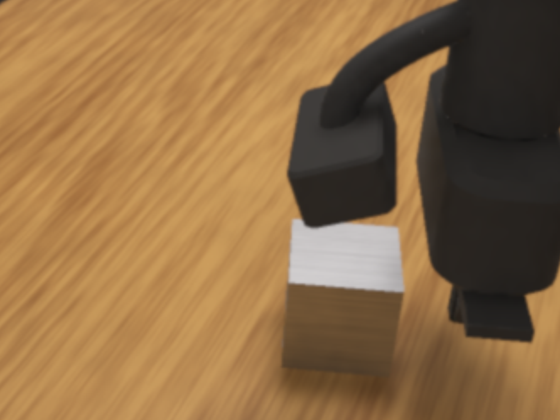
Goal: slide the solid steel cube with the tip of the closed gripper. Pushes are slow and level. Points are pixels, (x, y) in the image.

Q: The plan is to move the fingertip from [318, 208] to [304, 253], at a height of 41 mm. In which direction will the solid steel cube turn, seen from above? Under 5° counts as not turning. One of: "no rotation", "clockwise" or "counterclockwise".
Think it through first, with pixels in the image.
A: In the image, it goes mostly down.
The center of mass is at [340, 296]. Projected to the push's height, it's at [343, 267].
The push's line passes left of the center of mass.
Pushing down, left of the center of mass, turns it counterclockwise.
Answer: counterclockwise
